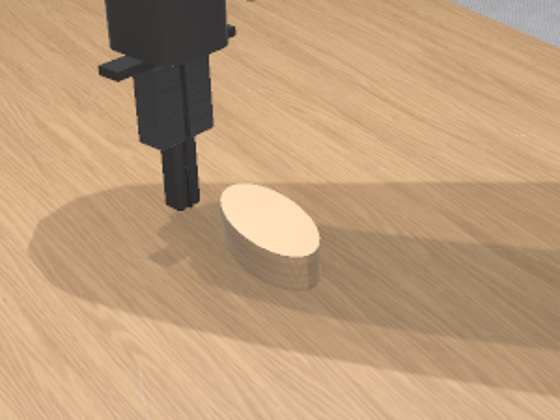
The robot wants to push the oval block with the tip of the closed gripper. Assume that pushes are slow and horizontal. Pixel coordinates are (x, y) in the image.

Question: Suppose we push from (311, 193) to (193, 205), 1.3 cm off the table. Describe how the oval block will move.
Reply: It slides, and turns counterclockwise by about 30° (seen from above).
